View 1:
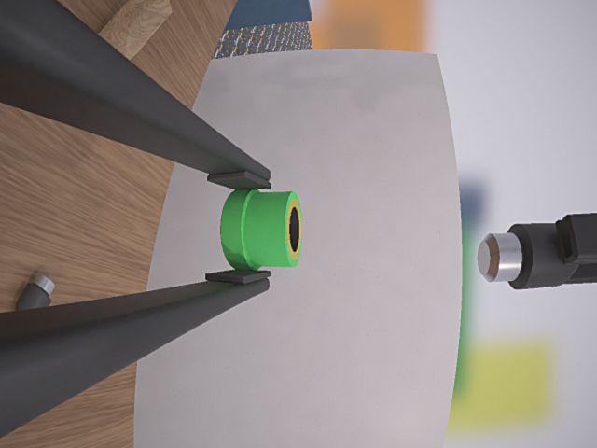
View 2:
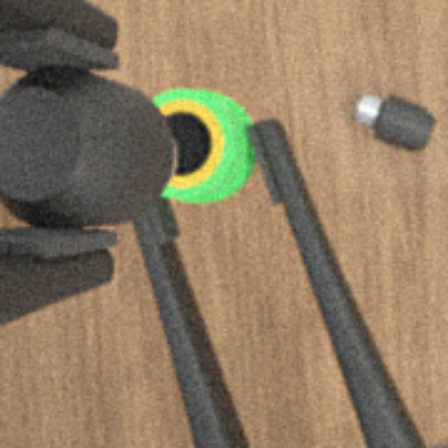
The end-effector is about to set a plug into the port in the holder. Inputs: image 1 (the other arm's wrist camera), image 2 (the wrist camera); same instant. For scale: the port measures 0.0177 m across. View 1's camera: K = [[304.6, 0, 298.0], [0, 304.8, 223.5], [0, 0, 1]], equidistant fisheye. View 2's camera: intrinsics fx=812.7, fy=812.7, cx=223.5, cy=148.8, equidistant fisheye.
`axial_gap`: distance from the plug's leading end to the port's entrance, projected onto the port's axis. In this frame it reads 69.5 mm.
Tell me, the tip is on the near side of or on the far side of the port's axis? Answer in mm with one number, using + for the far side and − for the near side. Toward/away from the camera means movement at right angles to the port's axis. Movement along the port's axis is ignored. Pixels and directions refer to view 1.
-10
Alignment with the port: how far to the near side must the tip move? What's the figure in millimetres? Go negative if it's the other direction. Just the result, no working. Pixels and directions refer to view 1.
-10
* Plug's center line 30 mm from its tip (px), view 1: (549,255)
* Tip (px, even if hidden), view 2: (136,158)
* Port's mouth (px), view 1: (294,229)
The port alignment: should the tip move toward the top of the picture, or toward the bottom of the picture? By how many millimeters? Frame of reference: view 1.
Up, 11 mm
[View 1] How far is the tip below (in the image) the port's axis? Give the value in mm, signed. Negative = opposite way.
+11
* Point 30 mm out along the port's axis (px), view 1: (373,229)
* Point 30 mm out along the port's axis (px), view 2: (141,137)
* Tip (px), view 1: (483,258)
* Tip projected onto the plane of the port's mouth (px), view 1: (287,259)
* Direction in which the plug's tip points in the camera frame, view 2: [0.26, 0.06, 0.96]
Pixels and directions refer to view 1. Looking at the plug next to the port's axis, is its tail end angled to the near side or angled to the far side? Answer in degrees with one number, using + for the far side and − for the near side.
+1
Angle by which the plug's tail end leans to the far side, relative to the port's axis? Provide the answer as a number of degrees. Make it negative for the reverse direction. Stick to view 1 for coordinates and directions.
+1
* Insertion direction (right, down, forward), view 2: [0.25, 0.04, 0.97]
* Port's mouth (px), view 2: (180,143)
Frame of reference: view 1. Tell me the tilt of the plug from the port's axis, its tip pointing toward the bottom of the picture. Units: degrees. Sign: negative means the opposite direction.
0
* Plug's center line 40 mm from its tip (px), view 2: (30,144)
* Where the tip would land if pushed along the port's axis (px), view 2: (230,167)
